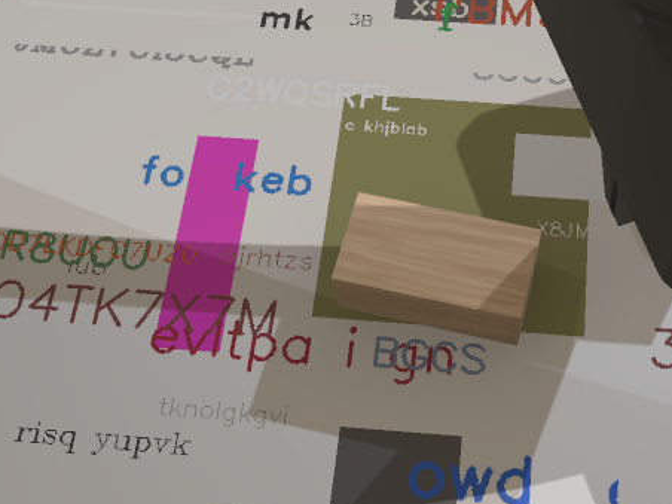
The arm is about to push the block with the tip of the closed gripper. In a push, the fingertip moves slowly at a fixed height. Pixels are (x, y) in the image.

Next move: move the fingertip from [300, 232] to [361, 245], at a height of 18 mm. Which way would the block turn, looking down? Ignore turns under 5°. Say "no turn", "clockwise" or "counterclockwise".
no turn

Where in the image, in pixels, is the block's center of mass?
[438, 269]

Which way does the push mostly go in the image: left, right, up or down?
right
